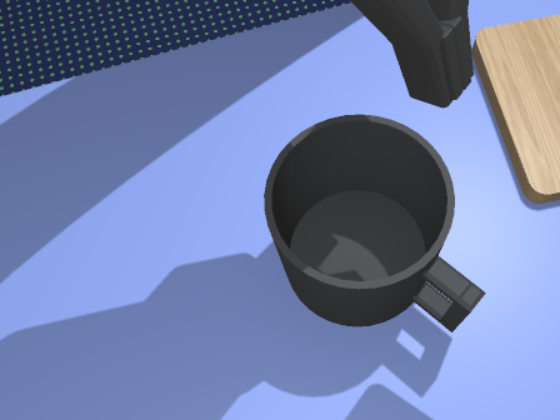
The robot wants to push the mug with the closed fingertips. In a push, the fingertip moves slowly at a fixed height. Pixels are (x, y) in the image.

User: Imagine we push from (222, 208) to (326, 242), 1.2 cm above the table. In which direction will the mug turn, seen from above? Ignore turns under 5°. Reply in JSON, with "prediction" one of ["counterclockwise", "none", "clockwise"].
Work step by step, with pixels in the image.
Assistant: In the image, it goes mostly right.
The center of mass is at (366, 240). Projected to the push's height, it's at (365, 253).
The push's line passes through the center of mass.
Pushing right, through the center of mass, slides it with almost no turn.
Answer: {"prediction": "none"}
